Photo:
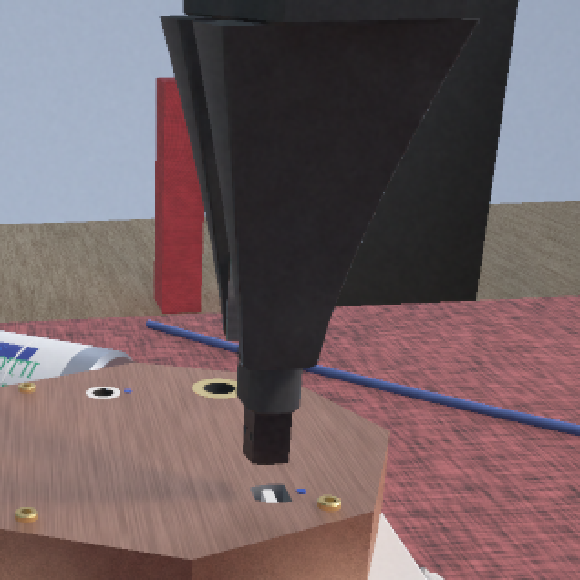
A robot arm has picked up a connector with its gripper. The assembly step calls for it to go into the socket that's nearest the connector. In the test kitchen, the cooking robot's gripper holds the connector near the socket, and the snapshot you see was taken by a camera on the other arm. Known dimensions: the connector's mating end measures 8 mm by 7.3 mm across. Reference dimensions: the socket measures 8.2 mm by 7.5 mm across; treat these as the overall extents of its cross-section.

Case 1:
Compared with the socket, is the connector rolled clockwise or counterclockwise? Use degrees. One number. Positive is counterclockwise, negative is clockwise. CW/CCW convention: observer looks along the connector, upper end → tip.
8
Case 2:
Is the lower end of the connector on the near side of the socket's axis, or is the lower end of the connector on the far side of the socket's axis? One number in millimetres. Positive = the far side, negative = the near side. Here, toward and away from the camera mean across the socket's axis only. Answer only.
-2.4
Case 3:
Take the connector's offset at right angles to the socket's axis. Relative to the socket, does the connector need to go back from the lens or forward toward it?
Back from the lens, 2.4 mm.
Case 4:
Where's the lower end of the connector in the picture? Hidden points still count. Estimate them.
(264, 457)
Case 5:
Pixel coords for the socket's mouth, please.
(270, 493)
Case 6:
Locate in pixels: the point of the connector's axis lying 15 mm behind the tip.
(268, 388)
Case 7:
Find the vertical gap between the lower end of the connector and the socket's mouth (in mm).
9.3 mm
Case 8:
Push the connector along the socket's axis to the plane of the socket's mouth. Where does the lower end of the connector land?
(261, 498)
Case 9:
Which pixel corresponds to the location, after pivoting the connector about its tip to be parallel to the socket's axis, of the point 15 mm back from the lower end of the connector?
(268, 388)
